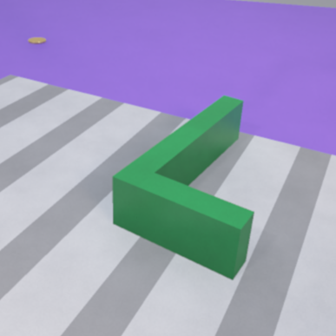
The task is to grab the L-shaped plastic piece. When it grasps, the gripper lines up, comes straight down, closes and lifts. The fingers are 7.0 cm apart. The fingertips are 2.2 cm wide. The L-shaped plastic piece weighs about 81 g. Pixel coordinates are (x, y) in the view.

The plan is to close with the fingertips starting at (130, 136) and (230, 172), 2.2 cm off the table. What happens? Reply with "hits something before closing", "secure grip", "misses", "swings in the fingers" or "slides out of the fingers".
secure grip
